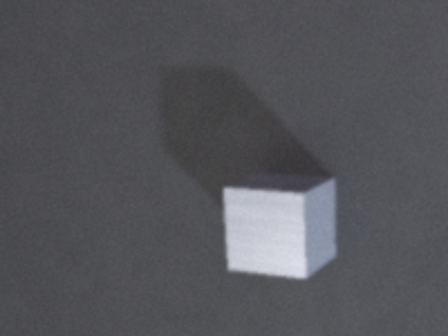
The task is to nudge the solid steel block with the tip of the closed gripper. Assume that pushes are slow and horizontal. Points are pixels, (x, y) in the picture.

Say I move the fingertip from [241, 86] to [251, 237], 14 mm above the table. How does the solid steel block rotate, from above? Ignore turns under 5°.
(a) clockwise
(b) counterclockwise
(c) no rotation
b
